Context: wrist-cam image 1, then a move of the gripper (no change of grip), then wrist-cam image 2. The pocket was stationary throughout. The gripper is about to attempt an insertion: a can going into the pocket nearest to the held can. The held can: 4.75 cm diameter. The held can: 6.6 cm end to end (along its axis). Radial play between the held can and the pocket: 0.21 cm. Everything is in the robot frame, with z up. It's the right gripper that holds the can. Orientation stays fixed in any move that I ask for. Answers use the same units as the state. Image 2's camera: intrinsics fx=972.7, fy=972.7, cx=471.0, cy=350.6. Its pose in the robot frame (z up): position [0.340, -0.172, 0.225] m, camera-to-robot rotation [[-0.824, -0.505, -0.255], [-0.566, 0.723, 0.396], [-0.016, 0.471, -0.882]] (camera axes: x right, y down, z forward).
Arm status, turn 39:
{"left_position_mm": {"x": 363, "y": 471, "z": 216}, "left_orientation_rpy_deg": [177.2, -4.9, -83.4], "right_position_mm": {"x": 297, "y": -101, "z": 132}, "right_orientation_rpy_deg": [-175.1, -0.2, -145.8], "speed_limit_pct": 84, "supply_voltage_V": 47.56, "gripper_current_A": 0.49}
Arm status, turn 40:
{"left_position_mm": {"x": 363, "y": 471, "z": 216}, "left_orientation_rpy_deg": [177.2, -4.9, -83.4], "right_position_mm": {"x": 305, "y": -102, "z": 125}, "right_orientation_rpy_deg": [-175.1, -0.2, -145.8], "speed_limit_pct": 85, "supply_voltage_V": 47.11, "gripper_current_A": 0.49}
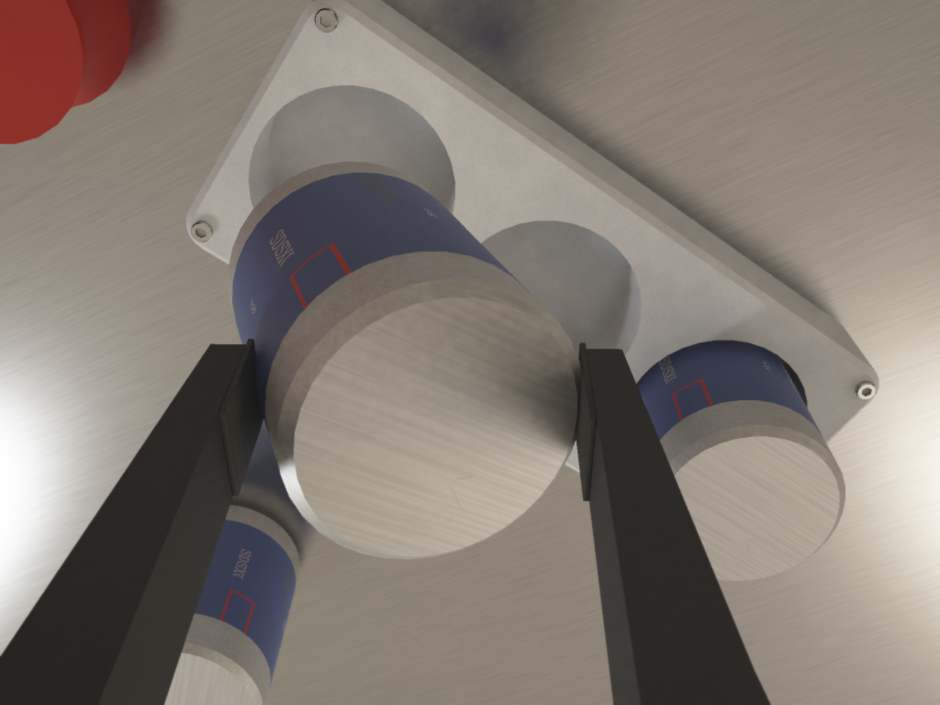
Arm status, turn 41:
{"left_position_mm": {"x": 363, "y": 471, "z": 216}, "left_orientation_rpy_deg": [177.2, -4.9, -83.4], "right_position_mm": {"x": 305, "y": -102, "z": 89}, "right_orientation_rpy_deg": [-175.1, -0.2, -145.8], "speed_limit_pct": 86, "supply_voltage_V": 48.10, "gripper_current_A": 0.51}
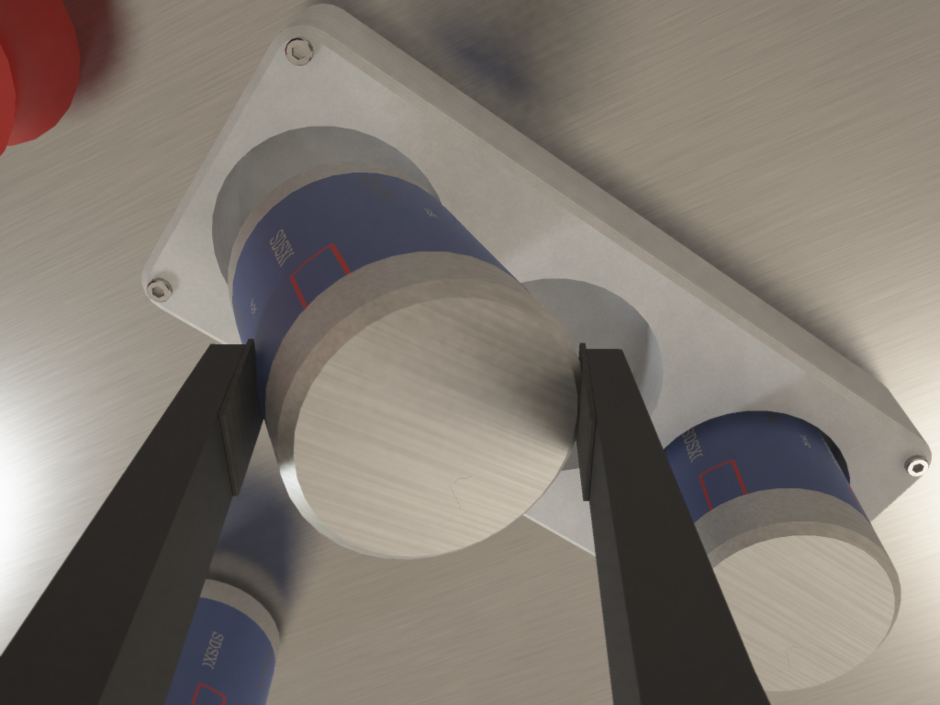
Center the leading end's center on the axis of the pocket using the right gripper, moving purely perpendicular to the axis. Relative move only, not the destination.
{"x": 5, "y": 2, "z": 0}
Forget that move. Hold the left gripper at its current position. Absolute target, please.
{"x": 363, "y": 471, "z": 216}
